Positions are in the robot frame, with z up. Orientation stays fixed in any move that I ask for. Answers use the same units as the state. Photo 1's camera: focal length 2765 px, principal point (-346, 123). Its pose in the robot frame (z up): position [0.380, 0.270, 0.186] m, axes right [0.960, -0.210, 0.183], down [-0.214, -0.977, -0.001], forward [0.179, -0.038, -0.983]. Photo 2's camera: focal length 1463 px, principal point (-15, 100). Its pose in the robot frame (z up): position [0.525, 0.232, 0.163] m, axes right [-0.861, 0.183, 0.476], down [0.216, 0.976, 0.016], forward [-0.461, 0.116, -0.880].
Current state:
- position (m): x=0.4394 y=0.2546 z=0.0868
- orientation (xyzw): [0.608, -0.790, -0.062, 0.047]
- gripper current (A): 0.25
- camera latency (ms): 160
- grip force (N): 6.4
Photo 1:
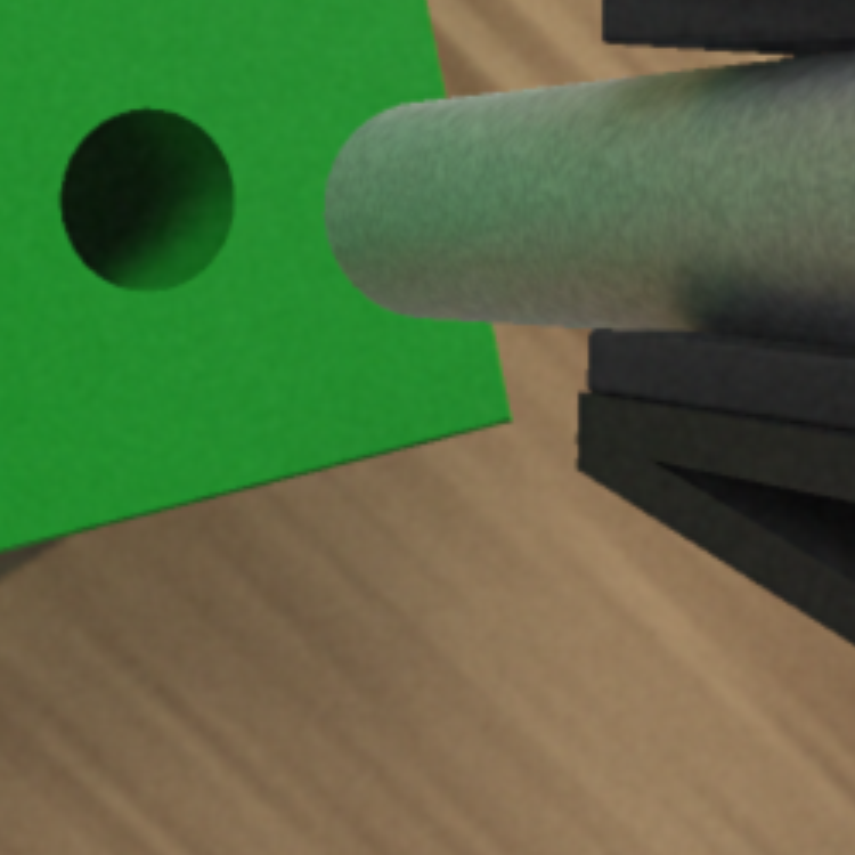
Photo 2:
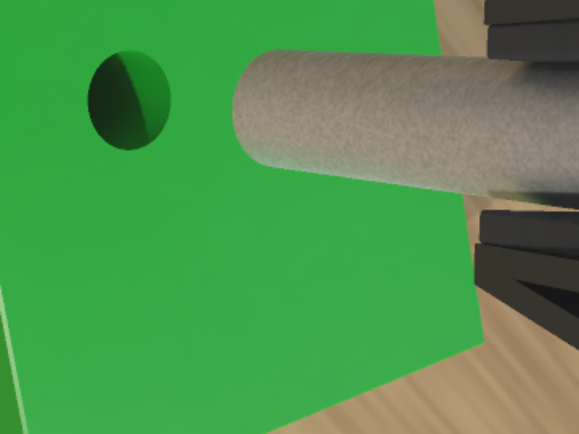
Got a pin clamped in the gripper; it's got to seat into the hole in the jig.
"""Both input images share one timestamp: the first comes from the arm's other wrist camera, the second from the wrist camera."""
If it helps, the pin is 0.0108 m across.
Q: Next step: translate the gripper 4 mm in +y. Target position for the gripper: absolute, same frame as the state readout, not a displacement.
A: x=0.4394 y=0.2586 z=0.0868

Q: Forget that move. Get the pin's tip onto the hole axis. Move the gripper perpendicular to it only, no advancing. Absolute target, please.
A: x=0.4358 y=0.2551 z=0.0868
